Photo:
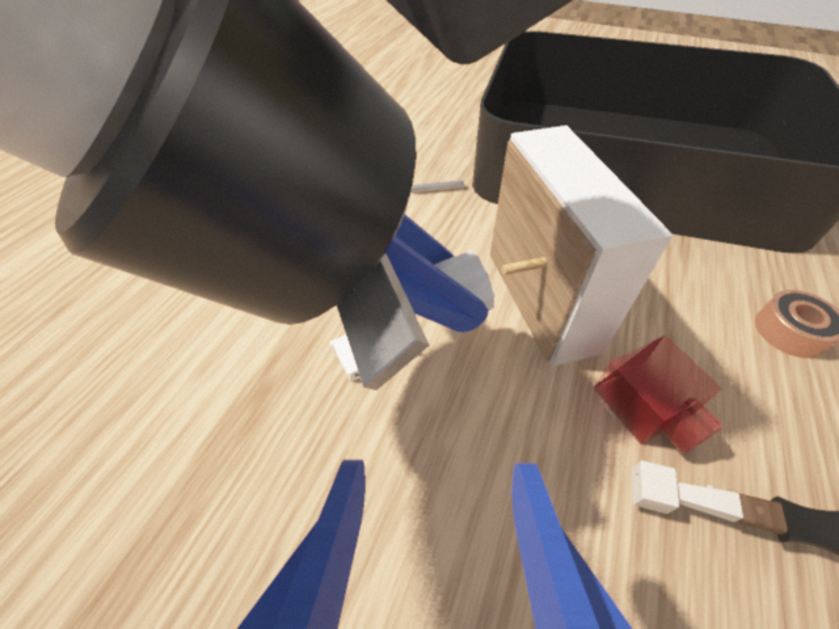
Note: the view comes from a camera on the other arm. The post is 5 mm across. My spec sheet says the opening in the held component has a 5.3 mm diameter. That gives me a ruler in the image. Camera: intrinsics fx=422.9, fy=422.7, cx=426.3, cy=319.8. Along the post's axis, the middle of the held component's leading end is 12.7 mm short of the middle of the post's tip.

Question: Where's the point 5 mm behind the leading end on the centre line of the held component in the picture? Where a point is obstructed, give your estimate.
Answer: (471, 283)
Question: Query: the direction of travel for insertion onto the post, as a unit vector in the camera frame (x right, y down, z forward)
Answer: [0.96, -0.21, 0.17]
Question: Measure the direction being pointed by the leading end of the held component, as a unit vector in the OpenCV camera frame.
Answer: [0.92, -0.38, 0.10]
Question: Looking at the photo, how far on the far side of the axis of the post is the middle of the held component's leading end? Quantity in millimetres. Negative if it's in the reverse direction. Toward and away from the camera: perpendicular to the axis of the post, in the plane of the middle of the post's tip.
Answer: -2.6
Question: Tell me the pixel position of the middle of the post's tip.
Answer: (503, 270)
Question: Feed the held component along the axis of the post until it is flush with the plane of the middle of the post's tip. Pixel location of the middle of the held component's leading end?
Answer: (505, 274)
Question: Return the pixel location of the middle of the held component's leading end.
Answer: (481, 279)
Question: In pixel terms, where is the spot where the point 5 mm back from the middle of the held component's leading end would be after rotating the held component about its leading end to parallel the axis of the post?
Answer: (471, 281)
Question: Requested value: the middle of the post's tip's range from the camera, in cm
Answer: 21.3 cm
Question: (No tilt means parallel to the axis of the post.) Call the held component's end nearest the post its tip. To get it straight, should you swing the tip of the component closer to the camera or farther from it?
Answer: farther
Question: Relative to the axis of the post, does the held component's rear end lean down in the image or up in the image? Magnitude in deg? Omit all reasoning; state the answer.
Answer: 10 deg down
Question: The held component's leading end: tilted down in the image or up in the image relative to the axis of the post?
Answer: Up
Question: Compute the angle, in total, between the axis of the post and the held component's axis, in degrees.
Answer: 11
